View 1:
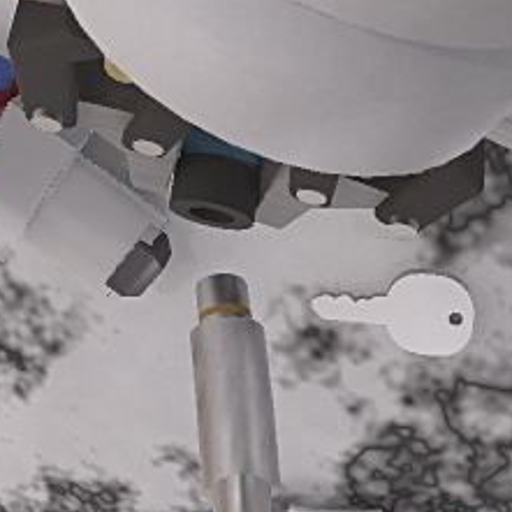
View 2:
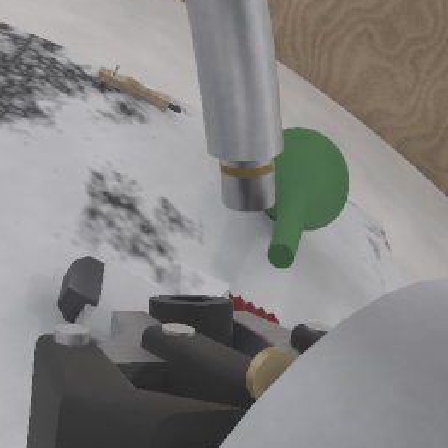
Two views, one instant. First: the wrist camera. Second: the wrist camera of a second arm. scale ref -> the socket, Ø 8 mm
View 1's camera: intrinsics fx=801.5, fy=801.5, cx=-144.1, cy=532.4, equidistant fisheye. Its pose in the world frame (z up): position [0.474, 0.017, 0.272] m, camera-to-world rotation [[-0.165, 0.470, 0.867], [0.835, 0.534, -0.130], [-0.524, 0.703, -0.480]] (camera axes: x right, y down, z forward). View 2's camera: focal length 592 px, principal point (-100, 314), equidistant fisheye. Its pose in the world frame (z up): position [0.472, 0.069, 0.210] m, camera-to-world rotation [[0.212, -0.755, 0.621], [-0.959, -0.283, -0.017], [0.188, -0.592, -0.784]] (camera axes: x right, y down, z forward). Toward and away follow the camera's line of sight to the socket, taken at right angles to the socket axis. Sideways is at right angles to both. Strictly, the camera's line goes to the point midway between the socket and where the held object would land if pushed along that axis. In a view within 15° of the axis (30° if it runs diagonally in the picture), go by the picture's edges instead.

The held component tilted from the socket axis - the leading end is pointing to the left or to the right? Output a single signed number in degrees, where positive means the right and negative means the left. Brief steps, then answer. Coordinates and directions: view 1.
Leading end at (220, 285)
30 mm back along its center line: (241, 494)
If it were straight, that would be at (175, 492)
The difference has a component of 61.1 px to the right
At about 7.23 px/mm, that's 61.1 / 7.23 = 8.5 mm
Its tail end leans asin(8.5 / 30) = 16° that way, so its leading end points to the left
Answer: -16
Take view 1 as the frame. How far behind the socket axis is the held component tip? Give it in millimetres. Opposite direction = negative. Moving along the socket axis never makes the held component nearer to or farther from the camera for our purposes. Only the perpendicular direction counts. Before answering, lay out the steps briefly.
View 1: leading end at (220, 285), socket at (211, 215)
View 2: leading end at (248, 202), socket at (191, 299)
Let g be the gap along the axis, d the offset away from view 1's camera, and s the offset to the right in view 1
s ≈ 3.4 mm
In view 1 it looks 9.5 mm out along the axis: 0.96 g + 0.27 d = 9.5
In view 2 it looks 8.3 mm across the axis (right is positive): -0.58 d - 0.81 s = 8.3
Solving: g = 15.3 mm, d = -19.1 mm
Answer: -19.1
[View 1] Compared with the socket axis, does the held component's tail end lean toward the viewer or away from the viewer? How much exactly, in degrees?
18° toward
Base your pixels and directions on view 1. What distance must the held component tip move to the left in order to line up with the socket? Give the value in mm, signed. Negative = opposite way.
3.4
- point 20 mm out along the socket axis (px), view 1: (189, 330)
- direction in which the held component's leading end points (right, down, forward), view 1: [0.04, -0.98, 0.18]
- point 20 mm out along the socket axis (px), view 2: (189, 178)
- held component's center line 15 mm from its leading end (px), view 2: (239, 92)
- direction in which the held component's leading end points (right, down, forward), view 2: [0.27, 0.85, 0.44]
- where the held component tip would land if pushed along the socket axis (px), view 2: (248, 314)
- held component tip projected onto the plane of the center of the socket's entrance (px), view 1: (237, 185)
